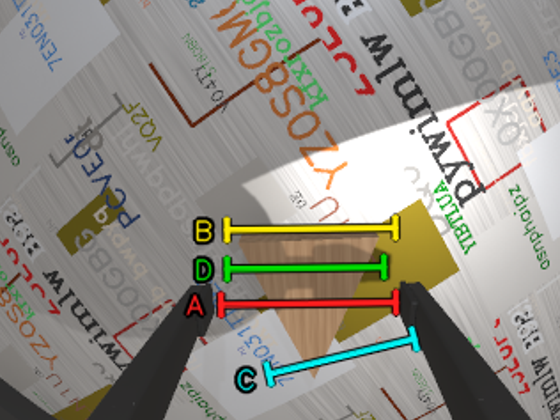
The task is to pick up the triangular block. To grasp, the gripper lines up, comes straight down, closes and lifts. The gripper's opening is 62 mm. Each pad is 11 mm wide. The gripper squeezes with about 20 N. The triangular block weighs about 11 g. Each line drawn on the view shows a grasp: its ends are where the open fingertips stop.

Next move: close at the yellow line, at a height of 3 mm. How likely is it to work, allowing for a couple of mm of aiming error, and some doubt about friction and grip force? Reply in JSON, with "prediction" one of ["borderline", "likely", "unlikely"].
{"prediction": "likely"}
